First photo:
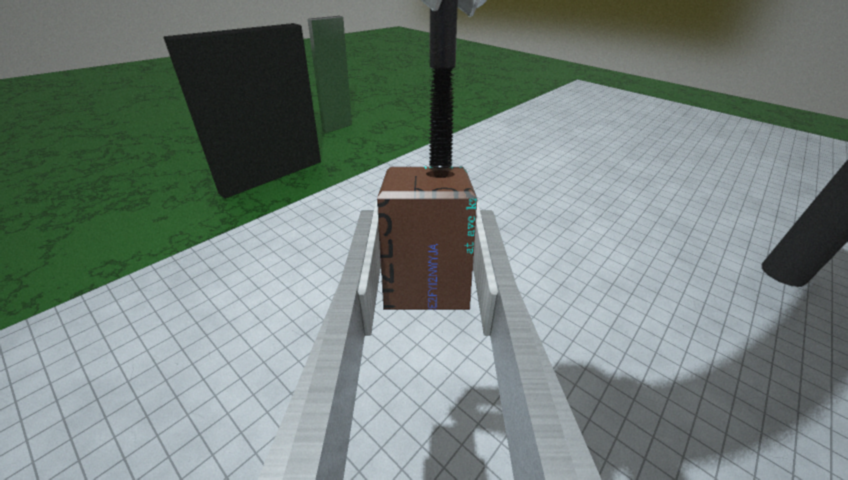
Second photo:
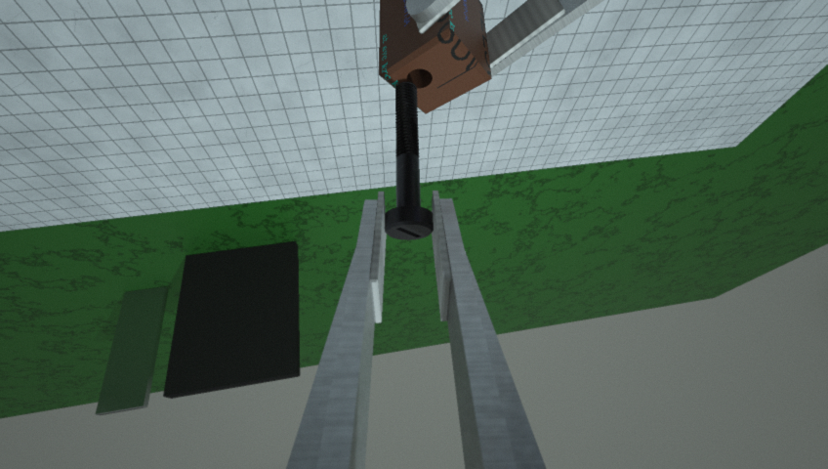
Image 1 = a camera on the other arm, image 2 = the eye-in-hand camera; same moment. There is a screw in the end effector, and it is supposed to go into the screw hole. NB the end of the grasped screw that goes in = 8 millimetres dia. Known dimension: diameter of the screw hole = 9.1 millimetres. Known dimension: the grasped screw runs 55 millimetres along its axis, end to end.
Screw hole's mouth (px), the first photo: (440, 173)
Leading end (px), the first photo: (440, 165)
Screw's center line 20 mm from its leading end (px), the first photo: (441, 101)
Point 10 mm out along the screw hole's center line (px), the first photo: (441, 141)
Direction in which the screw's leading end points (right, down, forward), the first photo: [0.00, 0.90, 0.43]
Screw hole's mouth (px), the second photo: (419, 78)
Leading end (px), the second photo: (406, 89)
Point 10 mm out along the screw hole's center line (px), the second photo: (420, 101)
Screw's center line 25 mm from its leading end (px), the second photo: (407, 148)
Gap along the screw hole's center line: 1 mm
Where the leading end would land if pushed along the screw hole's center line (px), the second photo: (406, 86)
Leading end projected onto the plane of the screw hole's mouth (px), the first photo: (440, 169)
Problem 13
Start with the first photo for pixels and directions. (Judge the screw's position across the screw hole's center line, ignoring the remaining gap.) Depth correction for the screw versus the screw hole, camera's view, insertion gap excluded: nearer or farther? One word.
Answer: nearer
